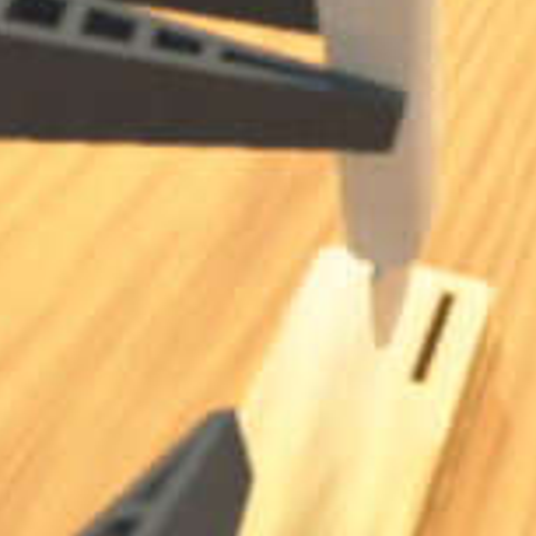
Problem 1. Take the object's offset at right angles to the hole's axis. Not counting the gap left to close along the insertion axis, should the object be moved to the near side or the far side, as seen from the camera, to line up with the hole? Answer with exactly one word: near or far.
far
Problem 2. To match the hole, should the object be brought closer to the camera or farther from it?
Farther
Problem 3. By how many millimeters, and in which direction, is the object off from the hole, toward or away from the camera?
13 mm toward the camera
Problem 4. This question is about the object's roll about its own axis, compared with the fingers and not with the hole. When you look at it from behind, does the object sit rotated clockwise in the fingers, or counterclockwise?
clockwise
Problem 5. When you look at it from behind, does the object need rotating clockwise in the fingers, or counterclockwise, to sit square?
counterclockwise
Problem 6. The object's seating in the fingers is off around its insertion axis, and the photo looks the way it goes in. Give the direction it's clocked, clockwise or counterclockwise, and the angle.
clockwise, 13°
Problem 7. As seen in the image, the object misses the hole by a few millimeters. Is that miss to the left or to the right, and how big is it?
To the left, 8 mm
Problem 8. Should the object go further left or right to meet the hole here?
right
